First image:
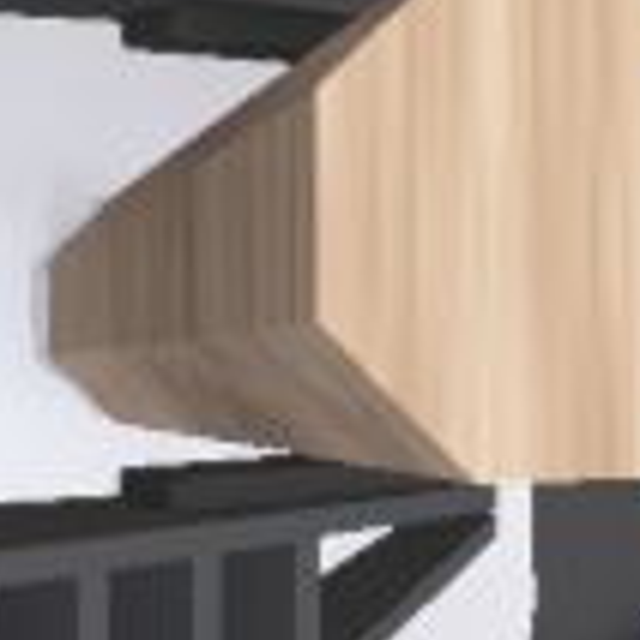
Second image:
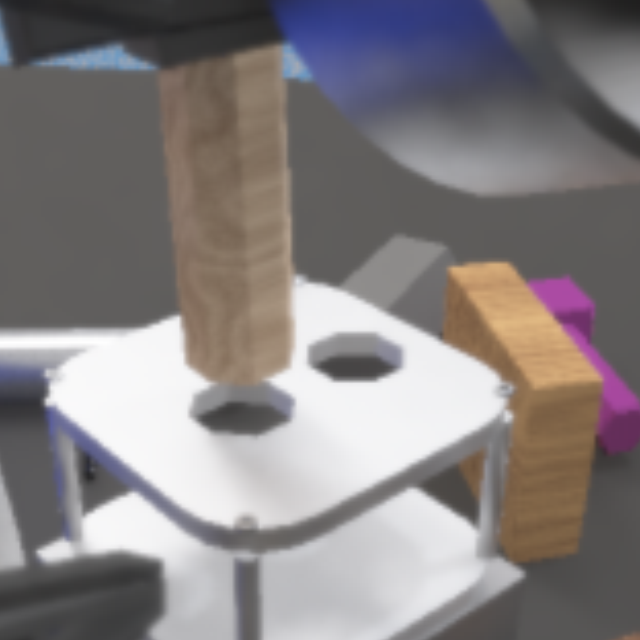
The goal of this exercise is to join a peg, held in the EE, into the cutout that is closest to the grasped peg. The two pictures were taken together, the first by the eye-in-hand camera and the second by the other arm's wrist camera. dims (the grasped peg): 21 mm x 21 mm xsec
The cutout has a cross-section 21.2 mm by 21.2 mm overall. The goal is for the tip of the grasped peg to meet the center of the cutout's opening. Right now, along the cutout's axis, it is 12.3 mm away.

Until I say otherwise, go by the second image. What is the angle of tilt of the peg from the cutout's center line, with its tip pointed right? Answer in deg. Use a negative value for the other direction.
2
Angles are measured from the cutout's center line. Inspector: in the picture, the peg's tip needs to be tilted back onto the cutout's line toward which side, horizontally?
Left
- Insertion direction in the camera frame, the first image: [-0.38, -0.03, 0.93]
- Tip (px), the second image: [240, 354]
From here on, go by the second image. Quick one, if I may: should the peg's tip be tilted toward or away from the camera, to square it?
Toward
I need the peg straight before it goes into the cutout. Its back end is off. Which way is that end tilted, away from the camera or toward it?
Toward the camera.
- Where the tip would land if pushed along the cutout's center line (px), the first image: [138, 307]
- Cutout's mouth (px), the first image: [138, 307]
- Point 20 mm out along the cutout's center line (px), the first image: [176, 309]
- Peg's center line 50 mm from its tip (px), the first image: [283, 279]
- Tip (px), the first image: [160, 309]
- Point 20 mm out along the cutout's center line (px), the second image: [239, 320]
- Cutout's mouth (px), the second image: [242, 407]
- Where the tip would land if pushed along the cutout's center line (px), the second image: [242, 406]
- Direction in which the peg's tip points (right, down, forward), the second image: [0.08, 0.84, 0.53]
